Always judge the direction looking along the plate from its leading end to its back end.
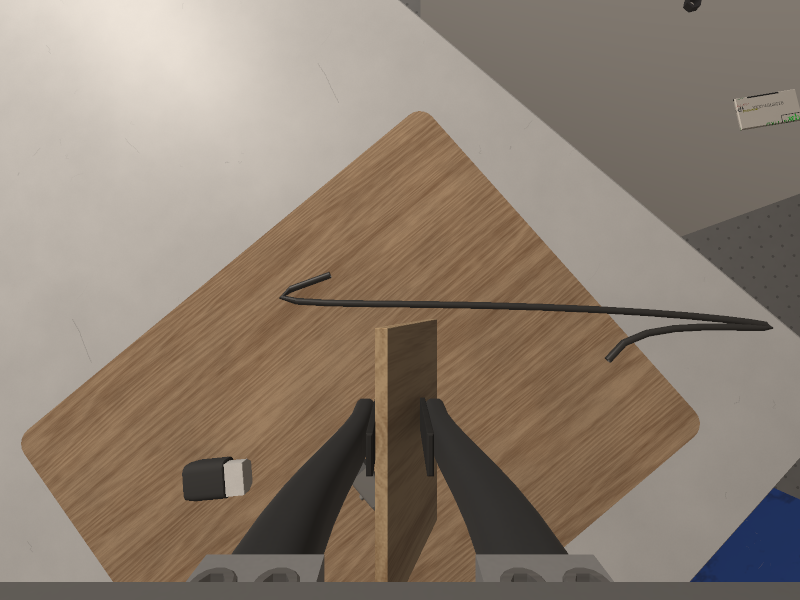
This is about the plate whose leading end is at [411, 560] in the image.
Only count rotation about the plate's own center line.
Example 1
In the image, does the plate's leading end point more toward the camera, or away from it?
Away

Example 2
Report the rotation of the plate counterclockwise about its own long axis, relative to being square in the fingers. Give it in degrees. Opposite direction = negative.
19

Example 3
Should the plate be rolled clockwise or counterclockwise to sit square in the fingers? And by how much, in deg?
Clockwise, 19°
